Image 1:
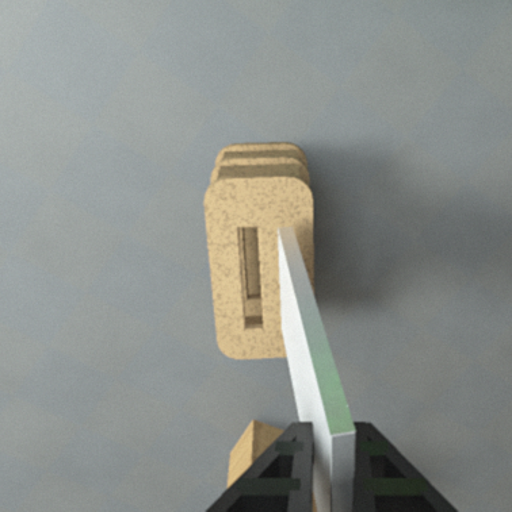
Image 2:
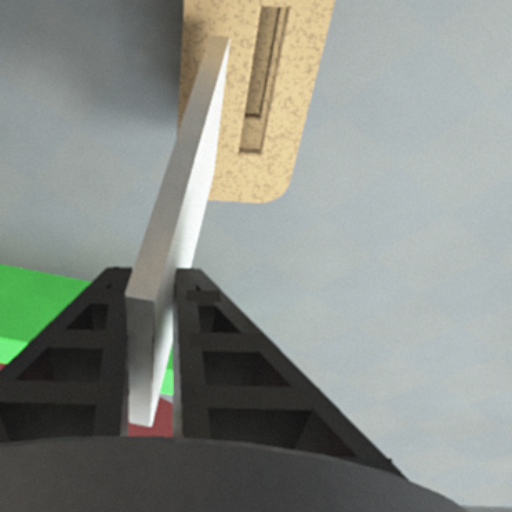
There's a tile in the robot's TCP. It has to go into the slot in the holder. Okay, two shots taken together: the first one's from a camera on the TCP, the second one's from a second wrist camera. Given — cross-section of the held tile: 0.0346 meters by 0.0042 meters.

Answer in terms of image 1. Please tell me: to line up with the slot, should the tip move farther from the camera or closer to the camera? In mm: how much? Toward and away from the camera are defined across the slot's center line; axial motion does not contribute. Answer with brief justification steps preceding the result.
Image 1: tip at (286, 279), slot at (251, 280)
Image 2: tip at (212, 110), slot at (260, 88)
Let g be the gap along the axis, d the offset away from image 1's camera, and s the offset to the right in image 1
s ≈ 10.6 mm
In image 1 it looks -1.1 mm out along the axis: 0.52 g + 0.85 d - 0.05 s = -1.1
In image 2 it looks 3.5 mm out along the axis: 0.49 g - 0.85 d - 0.22 s = 3.5
Solving: g = 5.2 mm, d = -3.9 mm
Final answer: 3.9 mm farther
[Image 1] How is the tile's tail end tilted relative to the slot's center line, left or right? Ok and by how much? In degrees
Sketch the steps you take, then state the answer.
Tip at (286, 279)
50 mm back along its center line: (315, 399)
If it were straight, that would be at (290, 401)
The difference has a component of 25.8 px right
At about 4.65 px/mm, that's 25.8 / 4.65 = 5.5 mm
Its tail end leans asin(5.5 / 50) = 6° that way, so its tip points left
Final answer: 6 degrees right
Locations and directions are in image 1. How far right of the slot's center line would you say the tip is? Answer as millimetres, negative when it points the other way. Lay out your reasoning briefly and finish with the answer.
Tip at (286, 279), slot at (251, 280)
Gap along the axis ≈ 5.2 mm
Pushed straight in, it lands at (286, 270)
Its miss has a component of 34.9 px right
Scale that way ≈ 3.3 px/mm
Offset = 34.9 / 3.3 = 10.6 mm
Final answer: 10.6
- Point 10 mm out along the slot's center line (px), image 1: (249, 299)
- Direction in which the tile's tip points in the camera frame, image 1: [-0.20, -0.38, 0.91]
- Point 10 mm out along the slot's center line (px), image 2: (260, 111)
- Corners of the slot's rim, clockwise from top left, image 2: (260, 7), (287, 7), (259, 154), (238, 153)
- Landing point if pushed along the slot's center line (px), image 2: (212, 98)
